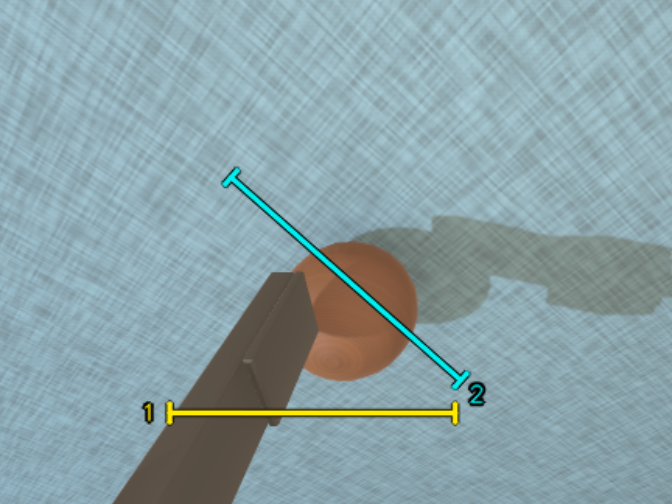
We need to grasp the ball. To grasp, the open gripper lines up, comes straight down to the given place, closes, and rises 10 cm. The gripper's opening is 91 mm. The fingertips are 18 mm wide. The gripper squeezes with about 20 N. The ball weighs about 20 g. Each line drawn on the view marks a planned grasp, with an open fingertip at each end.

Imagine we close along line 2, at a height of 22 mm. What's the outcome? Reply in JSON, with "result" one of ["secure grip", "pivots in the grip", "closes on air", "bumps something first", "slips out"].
{"result": "secure grip"}
